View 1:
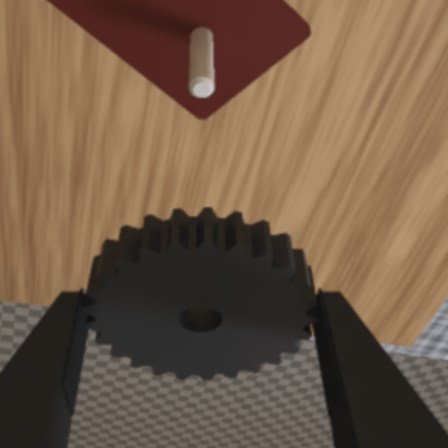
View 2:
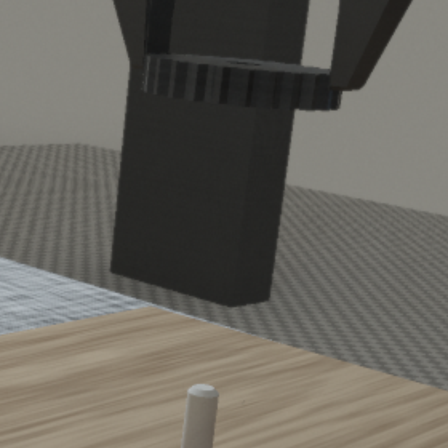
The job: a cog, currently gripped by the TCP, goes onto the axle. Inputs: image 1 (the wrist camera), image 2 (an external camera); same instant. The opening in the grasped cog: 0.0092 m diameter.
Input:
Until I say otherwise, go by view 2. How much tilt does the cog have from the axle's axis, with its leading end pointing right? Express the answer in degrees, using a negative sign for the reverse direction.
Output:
-1
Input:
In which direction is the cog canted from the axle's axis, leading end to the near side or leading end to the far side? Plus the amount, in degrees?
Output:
0°
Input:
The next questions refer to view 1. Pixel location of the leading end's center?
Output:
x=200, y=284
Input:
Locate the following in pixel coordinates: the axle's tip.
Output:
x=201, y=89
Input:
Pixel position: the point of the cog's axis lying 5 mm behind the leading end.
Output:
x=200, y=304
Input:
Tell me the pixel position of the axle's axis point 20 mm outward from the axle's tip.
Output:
x=201, y=127
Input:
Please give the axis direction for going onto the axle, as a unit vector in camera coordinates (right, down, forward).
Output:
[0.00, -0.59, 0.81]
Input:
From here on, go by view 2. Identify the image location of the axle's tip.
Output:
x=204, y=387
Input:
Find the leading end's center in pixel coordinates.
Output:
x=239, y=98
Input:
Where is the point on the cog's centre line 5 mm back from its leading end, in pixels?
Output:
x=242, y=78
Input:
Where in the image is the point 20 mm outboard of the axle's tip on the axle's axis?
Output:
x=212, y=314
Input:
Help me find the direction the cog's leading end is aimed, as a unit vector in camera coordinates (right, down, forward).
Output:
[-0.08, 0.96, 0.28]
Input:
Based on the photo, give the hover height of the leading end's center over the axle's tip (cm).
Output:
7.59
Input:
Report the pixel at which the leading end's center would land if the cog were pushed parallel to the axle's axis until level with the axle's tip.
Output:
x=204, y=386
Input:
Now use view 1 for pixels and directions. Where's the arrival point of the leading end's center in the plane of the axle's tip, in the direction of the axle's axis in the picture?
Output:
x=201, y=90
